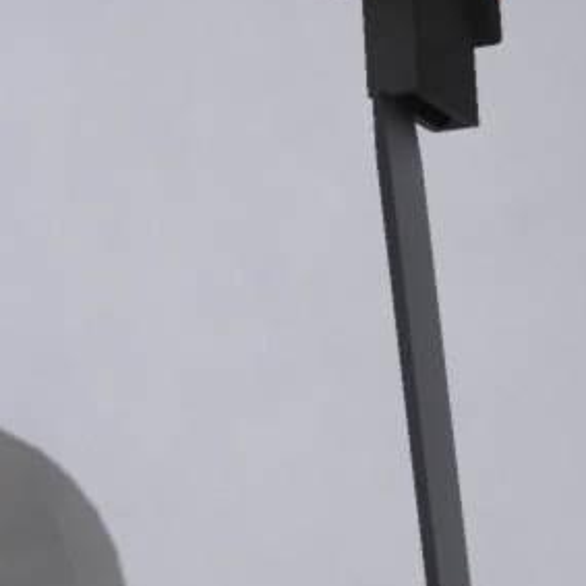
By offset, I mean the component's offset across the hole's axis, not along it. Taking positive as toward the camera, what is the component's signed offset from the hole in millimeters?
+14 mm

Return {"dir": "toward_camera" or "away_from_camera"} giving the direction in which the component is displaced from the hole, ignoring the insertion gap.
{"dir": "toward_camera"}

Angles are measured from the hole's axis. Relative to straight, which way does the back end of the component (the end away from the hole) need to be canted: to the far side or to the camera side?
Camera side

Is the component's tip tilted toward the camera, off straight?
Yes.

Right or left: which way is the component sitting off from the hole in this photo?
left

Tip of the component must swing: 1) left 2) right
2
